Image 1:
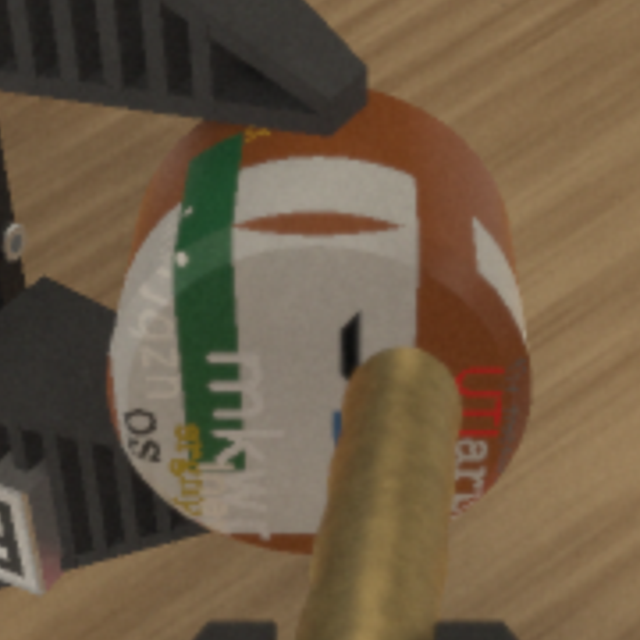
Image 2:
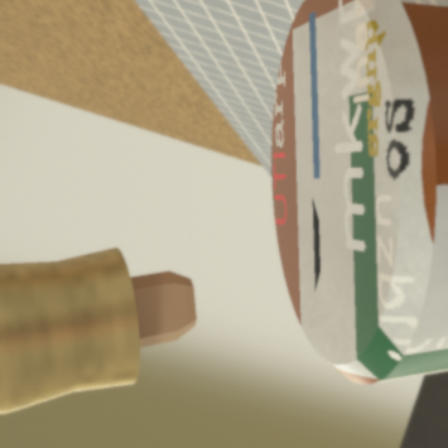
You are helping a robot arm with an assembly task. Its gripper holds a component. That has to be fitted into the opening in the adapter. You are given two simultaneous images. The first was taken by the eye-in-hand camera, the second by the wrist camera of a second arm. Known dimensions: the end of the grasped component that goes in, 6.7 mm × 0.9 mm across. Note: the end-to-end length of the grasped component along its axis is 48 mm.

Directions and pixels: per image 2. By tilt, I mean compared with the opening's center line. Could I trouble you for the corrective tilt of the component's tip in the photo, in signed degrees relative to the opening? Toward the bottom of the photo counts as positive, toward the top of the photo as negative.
+5°

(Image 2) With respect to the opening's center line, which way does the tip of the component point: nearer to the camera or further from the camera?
further

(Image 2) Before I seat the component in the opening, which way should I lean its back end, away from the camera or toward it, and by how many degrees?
Away from the camera, by 5 degrees.

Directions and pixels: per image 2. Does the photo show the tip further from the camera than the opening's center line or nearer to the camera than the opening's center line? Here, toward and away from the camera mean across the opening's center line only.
further

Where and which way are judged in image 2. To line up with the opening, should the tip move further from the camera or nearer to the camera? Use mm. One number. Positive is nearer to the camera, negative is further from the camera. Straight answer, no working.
+5.3
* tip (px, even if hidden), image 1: (407, 374)
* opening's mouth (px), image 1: (350, 353)
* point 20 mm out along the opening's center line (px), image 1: (349, 497)
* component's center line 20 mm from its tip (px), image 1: (386, 520)
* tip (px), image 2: (194, 302)
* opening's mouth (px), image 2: (316, 245)
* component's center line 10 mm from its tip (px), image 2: (73, 324)
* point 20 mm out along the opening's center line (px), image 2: (78, 262)
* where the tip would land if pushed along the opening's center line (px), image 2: (303, 291)
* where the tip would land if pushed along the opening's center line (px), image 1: (404, 305)

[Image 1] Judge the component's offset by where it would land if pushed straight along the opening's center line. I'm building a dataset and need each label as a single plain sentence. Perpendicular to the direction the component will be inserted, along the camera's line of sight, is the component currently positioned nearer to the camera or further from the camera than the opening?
It is positioned nearer to the camera.

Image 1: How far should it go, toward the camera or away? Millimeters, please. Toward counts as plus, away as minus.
-4.9 mm

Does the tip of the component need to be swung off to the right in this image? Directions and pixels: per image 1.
No.

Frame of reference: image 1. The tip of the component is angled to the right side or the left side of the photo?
It is angled to the right side.
